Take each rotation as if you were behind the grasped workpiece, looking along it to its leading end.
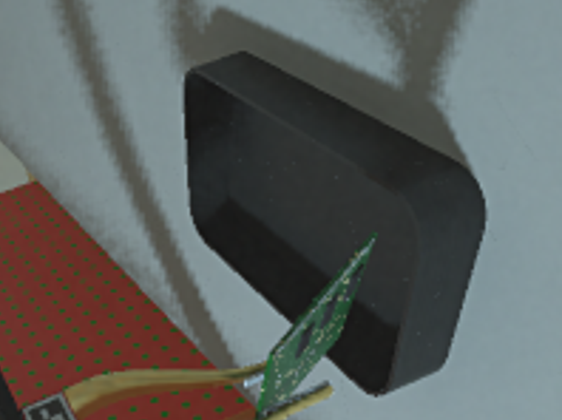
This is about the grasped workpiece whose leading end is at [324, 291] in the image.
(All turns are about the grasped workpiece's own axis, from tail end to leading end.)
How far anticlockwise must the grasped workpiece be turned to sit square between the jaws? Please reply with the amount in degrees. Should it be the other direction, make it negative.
25
